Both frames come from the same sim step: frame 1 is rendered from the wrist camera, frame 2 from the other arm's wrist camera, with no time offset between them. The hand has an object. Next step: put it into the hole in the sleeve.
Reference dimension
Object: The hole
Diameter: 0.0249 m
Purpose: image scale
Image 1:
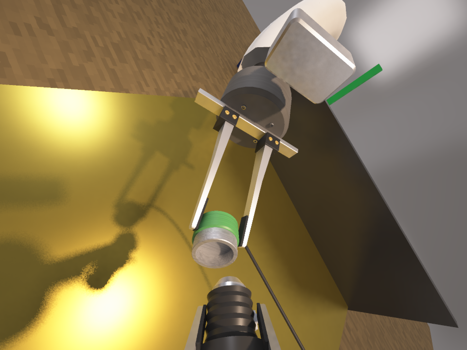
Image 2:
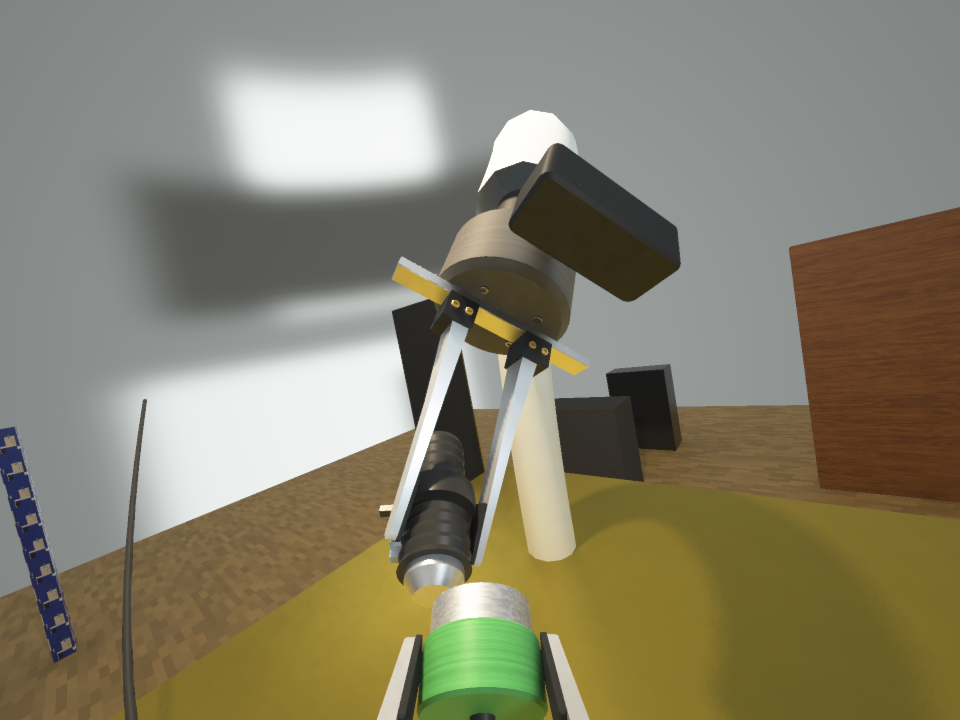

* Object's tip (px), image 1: [228, 281]
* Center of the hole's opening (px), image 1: [214, 254]
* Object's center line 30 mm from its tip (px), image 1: [231, 344]
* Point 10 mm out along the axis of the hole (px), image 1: [213, 269]
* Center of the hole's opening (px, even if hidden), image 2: [480, 607]
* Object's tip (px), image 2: [433, 596]
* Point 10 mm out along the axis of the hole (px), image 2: [480, 574]
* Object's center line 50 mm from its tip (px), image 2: [437, 483]
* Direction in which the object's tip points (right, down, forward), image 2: [0.08, 0.48, -0.87]
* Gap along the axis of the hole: 8.2 mm
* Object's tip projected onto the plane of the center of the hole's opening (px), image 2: [431, 623]
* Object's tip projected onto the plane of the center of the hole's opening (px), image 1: [228, 269]
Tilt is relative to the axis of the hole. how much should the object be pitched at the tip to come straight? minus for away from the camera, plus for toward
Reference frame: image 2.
-2°
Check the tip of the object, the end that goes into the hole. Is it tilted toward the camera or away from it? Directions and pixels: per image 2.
Toward the camera
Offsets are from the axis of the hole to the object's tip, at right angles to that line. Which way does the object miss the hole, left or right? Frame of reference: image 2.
left
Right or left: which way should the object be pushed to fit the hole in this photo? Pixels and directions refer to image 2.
It should be pushed to the right.
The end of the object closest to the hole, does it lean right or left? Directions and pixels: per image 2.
It leans right.
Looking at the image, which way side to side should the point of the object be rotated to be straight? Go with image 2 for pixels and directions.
Left
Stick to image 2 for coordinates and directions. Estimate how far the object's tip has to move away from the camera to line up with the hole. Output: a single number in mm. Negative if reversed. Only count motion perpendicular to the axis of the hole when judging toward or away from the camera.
-10.8
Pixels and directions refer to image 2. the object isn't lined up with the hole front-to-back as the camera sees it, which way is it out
back, away from the camera
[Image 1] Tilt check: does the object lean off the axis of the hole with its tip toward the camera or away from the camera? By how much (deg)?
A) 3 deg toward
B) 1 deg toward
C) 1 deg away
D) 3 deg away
A
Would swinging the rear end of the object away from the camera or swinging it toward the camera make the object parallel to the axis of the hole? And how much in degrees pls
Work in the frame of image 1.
Toward, 3 deg
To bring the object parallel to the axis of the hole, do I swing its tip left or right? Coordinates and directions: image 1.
Right
